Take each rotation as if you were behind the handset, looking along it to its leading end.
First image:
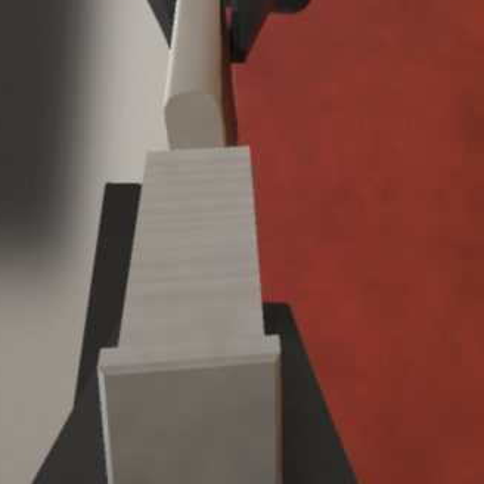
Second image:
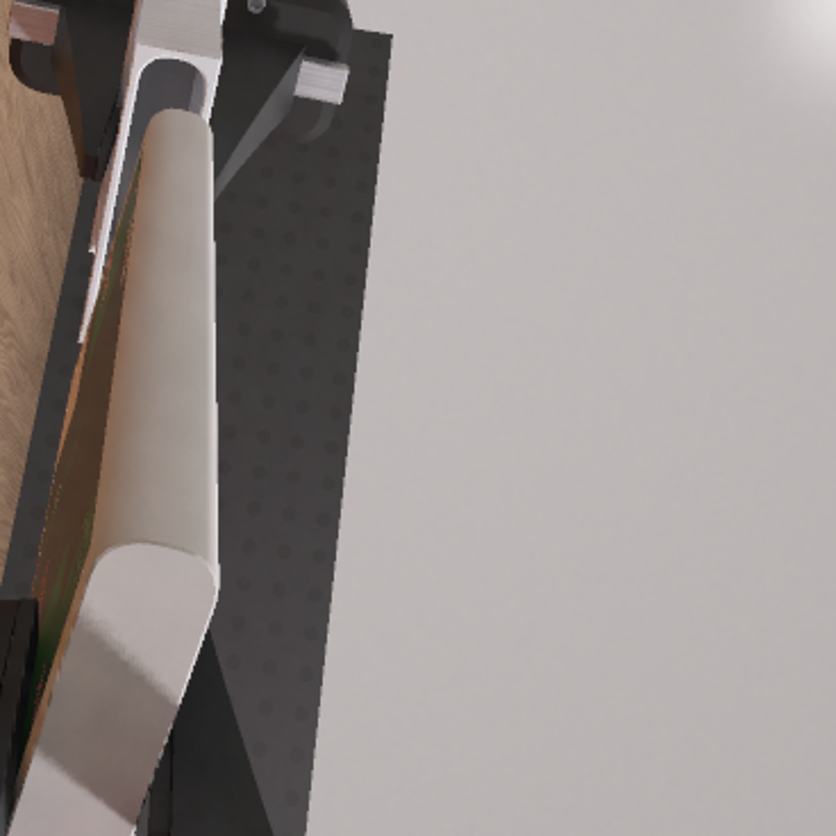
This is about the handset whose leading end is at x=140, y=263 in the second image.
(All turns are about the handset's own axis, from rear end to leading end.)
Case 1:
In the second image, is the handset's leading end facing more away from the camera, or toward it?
away
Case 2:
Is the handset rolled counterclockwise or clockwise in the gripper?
clockwise
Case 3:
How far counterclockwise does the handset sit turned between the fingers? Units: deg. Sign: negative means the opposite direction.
-15
